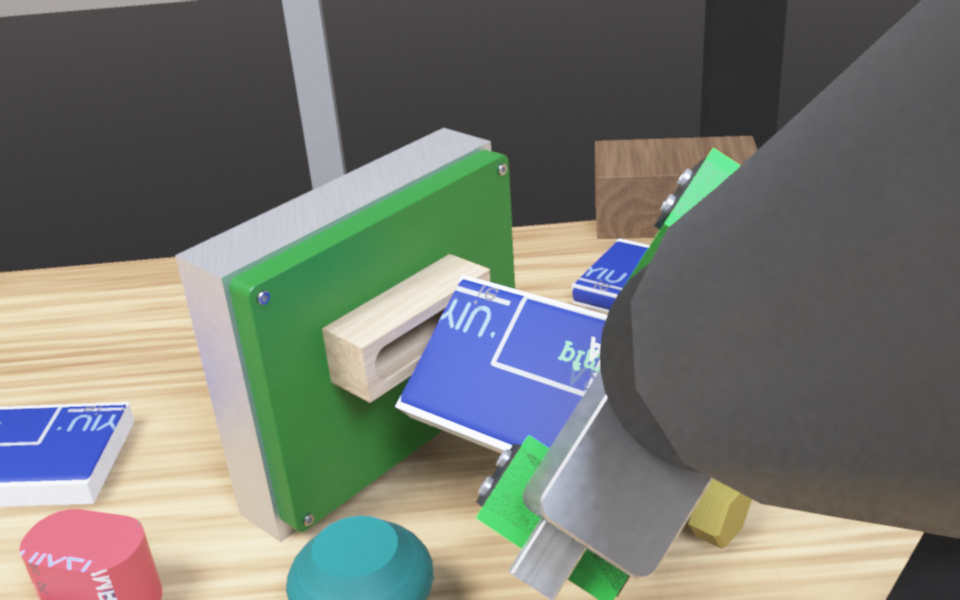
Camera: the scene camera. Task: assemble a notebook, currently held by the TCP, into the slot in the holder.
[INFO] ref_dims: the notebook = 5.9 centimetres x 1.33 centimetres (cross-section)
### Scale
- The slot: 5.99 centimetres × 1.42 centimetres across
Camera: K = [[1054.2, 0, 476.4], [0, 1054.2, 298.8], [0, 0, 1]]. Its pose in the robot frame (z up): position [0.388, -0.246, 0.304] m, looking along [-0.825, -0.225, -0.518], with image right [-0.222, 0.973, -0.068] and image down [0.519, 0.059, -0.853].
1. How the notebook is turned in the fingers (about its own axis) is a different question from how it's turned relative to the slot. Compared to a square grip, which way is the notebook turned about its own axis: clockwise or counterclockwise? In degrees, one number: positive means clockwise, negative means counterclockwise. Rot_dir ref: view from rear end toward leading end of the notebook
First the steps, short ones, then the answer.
Across its leading end, its midline runs from (403, 410) to (469, 280)
Square in the fingers, that would run from (403, 410) to (470, 280)
So it's rolled about 0°
Final answer: 0
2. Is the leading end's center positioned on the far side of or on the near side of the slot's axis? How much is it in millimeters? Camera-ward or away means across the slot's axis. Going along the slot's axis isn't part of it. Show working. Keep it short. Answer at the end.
Leading end at (437, 344), slot at (431, 333)
Gap along the axis ≈ 2.5 mm
Pushed straight in, it lands at (432, 342)
Its miss has a component of 4.5 px to the far side
Scale that way ≈ 1.58 px/mm
Offset = 4.5 / 1.58 = 2.8 mm
Final answer: Far side, 2.8 mm
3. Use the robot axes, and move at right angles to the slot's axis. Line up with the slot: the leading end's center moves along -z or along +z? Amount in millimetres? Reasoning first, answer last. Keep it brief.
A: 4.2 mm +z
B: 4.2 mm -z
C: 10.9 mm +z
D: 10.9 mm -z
Move toward the bottom of the picture ≈ -3.1 mm, along [0.61, -0.34, -0.72]
Move to the far side ≈ -2.9 mm, along [-0.63, 0.35, -0.69]
z: -3.1 × -0.72 + -2.9 × -0.69 = 4.2 mm
Final answer: A
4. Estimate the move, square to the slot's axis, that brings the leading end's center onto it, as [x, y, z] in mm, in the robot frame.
[0.0, 0.0, 4.2]
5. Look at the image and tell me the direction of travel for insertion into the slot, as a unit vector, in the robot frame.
[-0.48, -0.87, 0.00]
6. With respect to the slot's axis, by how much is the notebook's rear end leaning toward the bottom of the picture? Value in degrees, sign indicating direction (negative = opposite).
-5
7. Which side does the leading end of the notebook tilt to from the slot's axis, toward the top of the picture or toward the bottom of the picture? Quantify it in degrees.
Down, 5°
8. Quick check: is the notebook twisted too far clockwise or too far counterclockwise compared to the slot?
counterclockwise
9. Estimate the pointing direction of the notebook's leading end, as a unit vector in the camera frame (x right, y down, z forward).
[-0.77, -0.23, 0.59]
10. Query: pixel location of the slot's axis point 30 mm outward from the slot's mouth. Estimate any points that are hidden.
(489, 359)
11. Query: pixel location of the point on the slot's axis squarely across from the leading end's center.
(436, 335)
